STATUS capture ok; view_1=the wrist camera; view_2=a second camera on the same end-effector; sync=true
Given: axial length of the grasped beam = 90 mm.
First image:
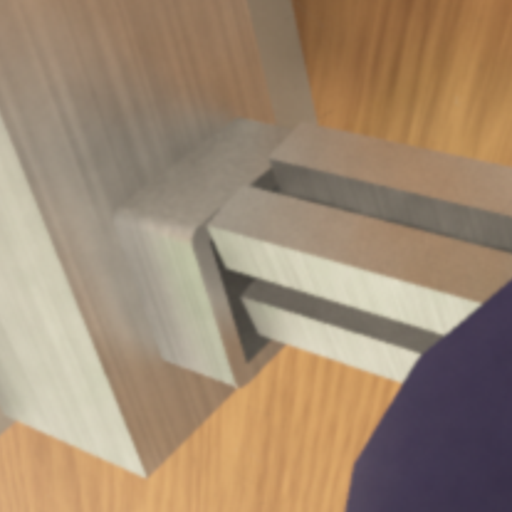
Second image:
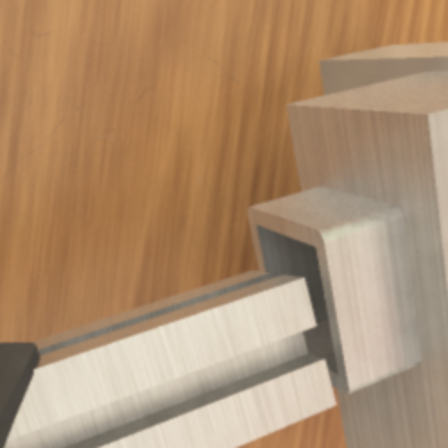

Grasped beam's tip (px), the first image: (280, 228)
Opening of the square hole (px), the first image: (278, 260)
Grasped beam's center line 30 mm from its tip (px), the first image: (479, 284)
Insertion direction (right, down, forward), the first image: [-0.86, -0.21, 0.47]
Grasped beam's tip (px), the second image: (292, 334)
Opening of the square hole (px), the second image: (295, 296)
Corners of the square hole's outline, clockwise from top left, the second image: (256, 224), (316, 247), (338, 375), (279, 337)
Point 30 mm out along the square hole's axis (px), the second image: (110, 361)
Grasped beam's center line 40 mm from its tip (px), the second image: (37, 428)
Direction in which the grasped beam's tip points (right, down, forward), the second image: [0.86, -0.31, 0.41]
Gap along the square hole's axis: 1.8 mm
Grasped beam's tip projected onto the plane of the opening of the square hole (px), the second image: (302, 330)
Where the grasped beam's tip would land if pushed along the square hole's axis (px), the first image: (269, 225)
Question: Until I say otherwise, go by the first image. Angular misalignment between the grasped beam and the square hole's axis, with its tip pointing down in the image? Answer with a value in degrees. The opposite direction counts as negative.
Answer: 0
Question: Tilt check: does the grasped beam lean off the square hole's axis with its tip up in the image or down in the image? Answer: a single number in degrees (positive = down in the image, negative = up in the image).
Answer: 0
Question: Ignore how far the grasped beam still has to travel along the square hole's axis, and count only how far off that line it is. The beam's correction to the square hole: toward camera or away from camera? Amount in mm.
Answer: Away from camera, 4.1 mm.
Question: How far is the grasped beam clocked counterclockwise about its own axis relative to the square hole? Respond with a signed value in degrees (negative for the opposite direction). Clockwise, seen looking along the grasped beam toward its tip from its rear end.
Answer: 9
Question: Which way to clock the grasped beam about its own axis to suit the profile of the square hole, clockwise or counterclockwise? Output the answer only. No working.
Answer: Clockwise
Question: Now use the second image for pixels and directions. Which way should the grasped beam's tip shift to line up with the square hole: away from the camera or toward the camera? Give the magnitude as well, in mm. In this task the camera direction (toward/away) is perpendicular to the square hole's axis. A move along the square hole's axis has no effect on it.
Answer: Toward, 2.1 mm
